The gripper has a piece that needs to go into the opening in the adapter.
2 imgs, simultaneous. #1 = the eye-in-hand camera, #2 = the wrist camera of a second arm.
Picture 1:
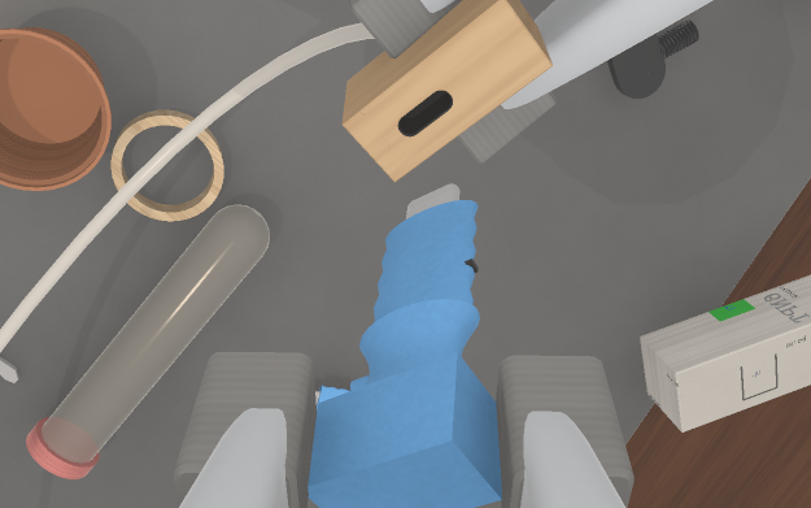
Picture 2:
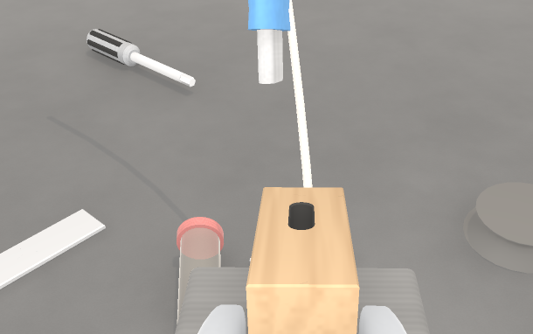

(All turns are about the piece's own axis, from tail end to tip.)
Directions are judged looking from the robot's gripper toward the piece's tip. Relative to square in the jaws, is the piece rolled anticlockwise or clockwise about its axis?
anticlockwise
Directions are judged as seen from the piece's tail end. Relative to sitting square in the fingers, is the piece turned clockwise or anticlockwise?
anticlockwise
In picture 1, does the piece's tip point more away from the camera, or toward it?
away
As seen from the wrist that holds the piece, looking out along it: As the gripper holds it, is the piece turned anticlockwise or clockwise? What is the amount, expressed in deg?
anticlockwise, 32.1 degrees
